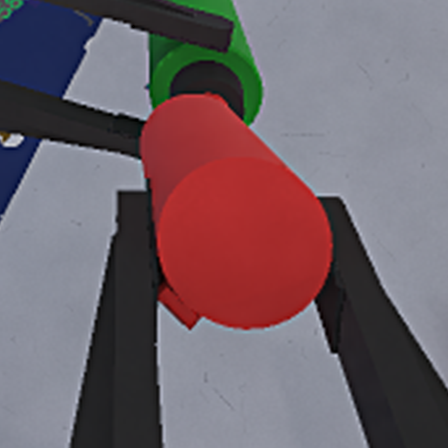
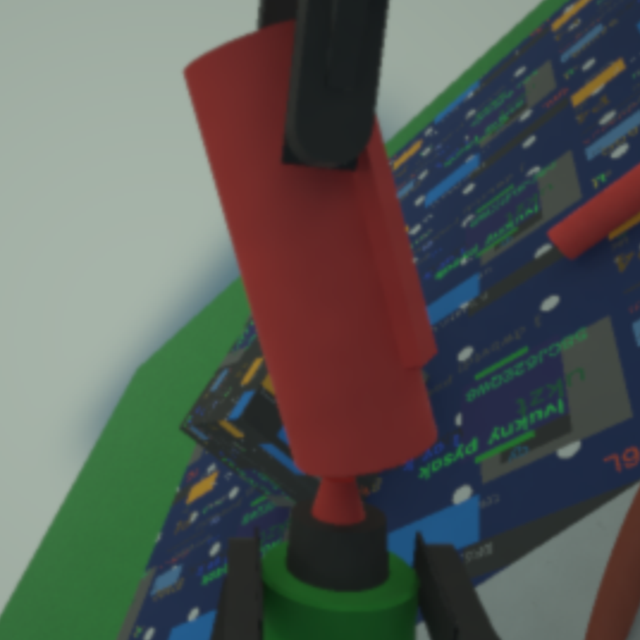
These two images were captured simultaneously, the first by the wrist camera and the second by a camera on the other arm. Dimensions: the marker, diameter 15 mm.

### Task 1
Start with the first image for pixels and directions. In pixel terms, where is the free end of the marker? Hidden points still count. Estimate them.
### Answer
(211, 123)
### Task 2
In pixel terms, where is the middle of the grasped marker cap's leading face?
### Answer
(193, 147)
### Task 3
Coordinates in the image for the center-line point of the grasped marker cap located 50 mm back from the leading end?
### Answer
(236, 228)
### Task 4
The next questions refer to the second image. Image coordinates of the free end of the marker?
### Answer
(339, 477)
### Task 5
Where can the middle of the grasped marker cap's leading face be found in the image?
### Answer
(364, 448)
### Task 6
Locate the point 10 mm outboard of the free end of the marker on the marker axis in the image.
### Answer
(340, 410)
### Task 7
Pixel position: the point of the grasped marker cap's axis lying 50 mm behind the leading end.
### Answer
(266, 90)
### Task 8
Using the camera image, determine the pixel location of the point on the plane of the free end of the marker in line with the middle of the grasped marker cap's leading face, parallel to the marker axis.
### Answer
(363, 485)
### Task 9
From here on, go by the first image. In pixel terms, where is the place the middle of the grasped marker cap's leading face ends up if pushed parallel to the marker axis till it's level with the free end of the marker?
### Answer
(191, 133)
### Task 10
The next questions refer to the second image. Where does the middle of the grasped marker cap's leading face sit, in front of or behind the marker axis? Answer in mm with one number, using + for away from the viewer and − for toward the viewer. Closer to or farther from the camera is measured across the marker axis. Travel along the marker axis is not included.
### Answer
-3
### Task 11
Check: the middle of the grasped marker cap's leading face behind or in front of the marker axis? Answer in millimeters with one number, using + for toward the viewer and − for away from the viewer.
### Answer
3
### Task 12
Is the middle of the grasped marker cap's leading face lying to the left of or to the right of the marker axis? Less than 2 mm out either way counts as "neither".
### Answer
right
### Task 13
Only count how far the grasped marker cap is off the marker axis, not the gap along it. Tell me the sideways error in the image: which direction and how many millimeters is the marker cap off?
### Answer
Right, 3 mm
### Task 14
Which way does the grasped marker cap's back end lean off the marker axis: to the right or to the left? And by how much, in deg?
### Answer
left, 15.8°
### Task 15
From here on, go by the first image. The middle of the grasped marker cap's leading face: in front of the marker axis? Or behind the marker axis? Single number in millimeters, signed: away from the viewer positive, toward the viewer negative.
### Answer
2
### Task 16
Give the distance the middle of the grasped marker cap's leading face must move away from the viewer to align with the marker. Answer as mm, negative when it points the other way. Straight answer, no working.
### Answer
-2
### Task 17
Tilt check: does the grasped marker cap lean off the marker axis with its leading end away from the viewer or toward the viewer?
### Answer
away
